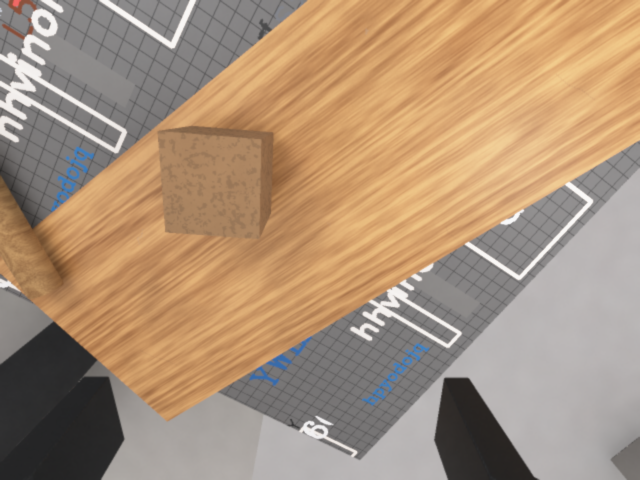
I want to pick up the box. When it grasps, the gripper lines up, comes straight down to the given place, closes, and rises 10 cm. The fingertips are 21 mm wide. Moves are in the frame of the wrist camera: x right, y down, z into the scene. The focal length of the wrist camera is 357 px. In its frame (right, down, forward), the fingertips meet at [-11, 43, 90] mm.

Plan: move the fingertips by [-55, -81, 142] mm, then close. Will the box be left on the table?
No

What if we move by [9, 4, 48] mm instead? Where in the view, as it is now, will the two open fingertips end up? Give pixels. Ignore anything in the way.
[209, 361] and [419, 362]

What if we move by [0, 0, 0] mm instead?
[116, 410] and [438, 411]
